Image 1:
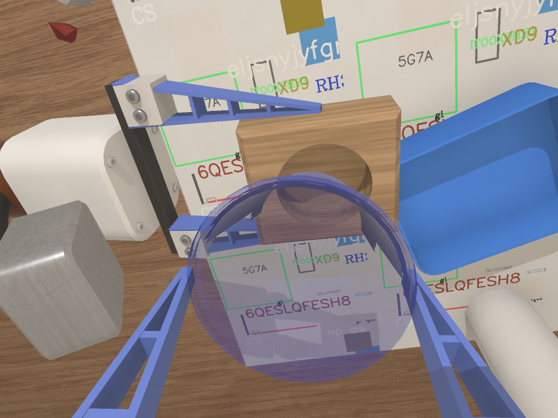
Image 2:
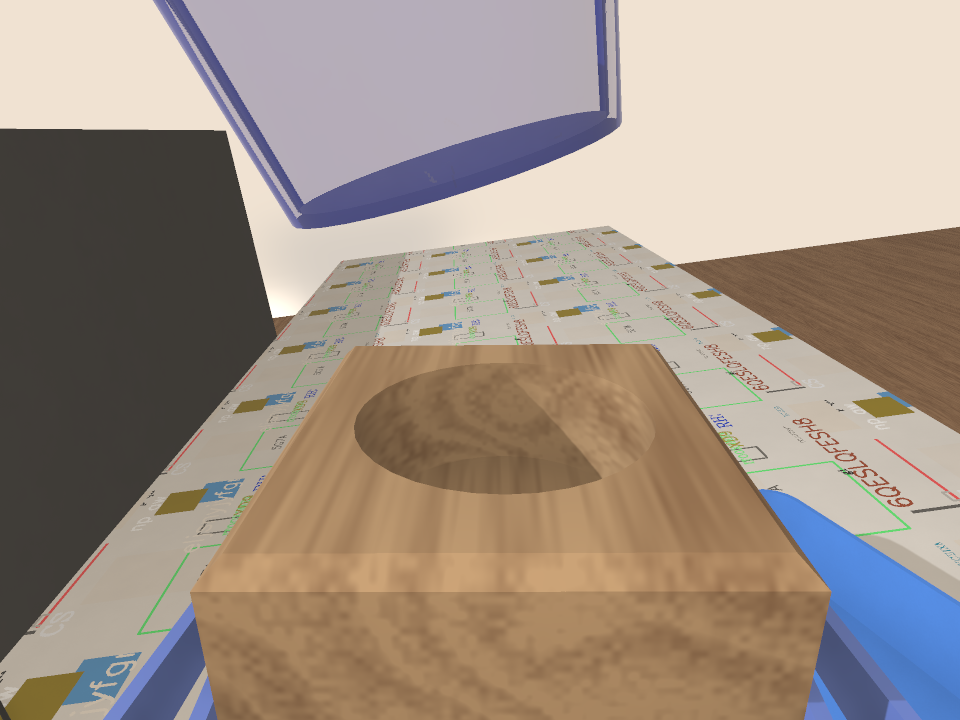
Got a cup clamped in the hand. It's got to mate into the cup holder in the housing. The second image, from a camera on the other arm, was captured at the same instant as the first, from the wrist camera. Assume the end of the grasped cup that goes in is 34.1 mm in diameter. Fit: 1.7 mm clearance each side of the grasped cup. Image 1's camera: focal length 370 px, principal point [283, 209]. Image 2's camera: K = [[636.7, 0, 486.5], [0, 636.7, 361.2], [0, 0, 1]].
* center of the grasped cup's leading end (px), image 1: [309, 223]
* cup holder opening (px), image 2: [503, 414]

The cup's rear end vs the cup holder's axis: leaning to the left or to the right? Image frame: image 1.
left
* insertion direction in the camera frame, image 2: [0.01, 0.94, 0.35]
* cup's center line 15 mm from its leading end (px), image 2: [405, 7]
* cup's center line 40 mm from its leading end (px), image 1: [297, 287]

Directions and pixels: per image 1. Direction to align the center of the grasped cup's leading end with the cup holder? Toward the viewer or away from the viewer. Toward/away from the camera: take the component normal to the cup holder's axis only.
away

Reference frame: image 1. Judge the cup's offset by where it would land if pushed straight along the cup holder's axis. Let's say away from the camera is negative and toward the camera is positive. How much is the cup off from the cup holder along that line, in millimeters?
+5 mm

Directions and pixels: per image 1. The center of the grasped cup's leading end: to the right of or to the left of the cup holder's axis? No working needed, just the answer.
left
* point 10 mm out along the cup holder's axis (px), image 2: [503, 339]

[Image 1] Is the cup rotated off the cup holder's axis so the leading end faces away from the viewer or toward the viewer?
away

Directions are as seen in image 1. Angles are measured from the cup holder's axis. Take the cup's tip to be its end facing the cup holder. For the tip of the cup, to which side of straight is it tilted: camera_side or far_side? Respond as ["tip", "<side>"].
["tip", "far_side"]
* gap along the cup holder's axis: 30 mm
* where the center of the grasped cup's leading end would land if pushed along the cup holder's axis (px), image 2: [462, 436]
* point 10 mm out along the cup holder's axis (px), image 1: [325, 201]
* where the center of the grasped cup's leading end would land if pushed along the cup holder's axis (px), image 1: [307, 178]
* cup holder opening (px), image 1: [324, 187]
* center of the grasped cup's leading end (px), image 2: [454, 169]

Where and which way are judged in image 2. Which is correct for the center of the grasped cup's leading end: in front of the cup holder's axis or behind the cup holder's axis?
in front
